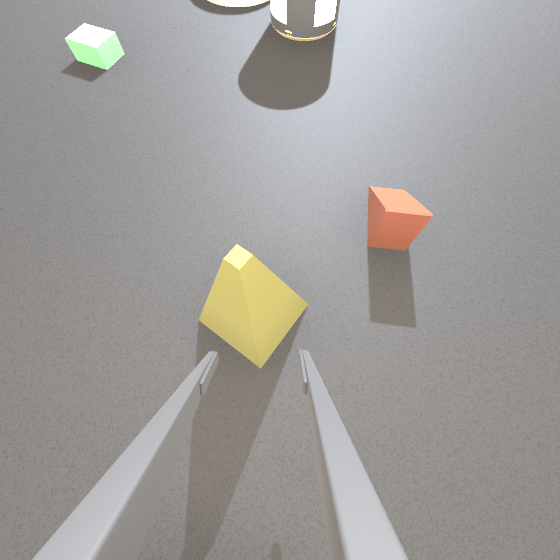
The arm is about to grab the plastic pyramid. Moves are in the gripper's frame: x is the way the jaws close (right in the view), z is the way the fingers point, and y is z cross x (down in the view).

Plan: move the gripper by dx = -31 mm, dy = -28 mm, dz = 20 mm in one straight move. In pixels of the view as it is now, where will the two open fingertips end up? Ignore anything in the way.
(162, 286) and (234, 285)

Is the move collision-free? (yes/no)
no

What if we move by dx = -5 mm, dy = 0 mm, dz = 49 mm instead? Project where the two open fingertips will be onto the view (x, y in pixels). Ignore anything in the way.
(226, 319) and (285, 318)

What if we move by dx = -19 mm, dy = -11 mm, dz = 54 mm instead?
(204, 300) and (262, 299)
